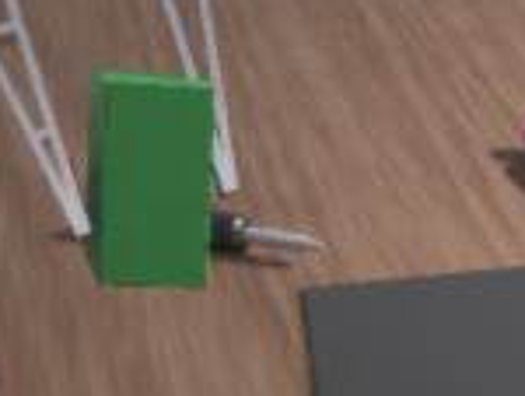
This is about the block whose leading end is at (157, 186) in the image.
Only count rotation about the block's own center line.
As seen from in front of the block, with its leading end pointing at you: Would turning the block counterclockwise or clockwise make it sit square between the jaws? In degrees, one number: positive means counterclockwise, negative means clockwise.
19
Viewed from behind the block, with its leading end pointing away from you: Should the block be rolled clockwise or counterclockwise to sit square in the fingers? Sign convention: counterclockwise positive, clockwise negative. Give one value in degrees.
-19
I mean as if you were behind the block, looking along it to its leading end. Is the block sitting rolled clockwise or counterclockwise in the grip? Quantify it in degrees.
19° counterclockwise
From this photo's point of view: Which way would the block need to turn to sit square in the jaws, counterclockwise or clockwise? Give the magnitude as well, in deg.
19° counterclockwise
